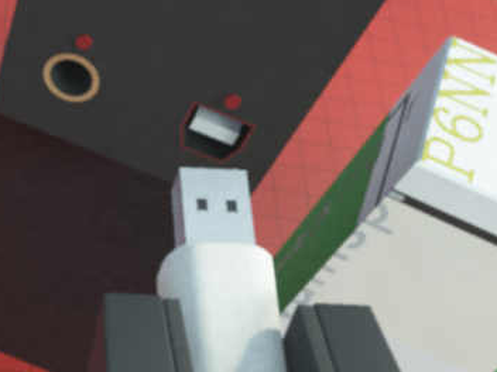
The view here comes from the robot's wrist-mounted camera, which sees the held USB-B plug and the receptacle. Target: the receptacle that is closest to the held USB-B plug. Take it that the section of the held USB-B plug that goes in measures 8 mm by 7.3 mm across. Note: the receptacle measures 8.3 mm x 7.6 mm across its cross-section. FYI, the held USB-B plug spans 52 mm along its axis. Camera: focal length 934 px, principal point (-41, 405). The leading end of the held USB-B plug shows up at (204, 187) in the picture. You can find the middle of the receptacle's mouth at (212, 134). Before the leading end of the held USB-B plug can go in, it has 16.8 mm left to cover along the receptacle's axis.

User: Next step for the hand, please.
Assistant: Tilt the held USB-B plug's rear end 18° left and 4° closer to the camera, pivoting on its leading end. Turn it 7° clockwise, as seen from its rear end. Move the held USB-B plug 1.1 mm left and 7.0 mm farther from the camera. Then slide it straight in.
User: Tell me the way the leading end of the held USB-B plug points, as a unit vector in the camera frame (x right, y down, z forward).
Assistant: [0.04, -0.90, 0.44]
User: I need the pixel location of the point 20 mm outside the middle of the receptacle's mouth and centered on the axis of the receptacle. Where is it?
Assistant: (179, 240)
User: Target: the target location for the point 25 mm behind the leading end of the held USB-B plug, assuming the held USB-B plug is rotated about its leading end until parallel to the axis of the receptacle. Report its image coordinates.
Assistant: (155, 344)
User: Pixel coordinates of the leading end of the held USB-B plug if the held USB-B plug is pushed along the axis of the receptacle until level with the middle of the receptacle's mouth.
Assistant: (233, 97)
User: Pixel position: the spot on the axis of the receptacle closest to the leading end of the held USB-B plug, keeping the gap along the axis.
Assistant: (184, 222)
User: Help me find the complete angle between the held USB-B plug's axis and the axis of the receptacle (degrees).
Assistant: 18°
